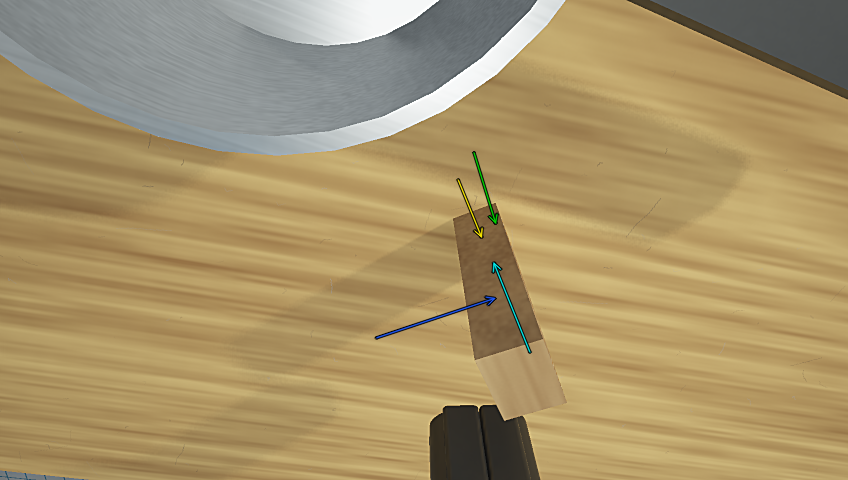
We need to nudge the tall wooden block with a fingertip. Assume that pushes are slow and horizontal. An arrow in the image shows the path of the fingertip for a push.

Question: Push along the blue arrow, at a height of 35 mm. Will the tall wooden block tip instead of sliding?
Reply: Yes

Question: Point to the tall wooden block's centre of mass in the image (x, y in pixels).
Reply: (499, 293)
